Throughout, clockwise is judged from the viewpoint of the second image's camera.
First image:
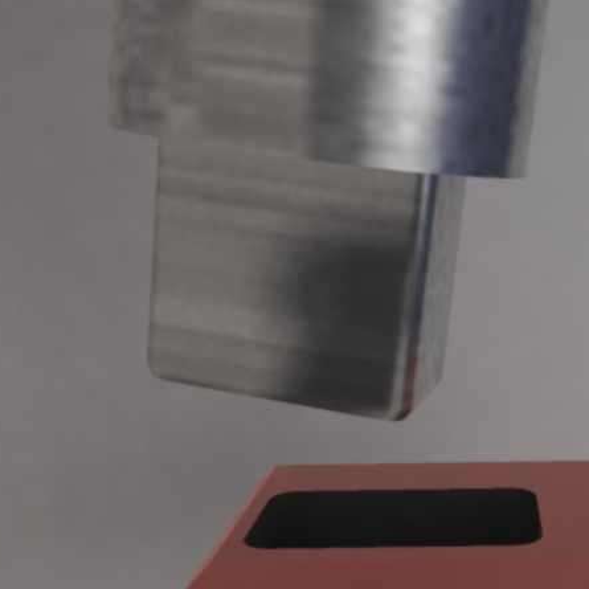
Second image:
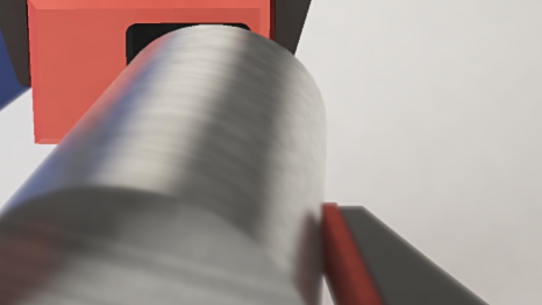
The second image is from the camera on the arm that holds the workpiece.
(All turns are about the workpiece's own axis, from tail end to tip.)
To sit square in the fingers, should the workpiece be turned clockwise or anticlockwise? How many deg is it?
anticlockwise, 11.0 deg
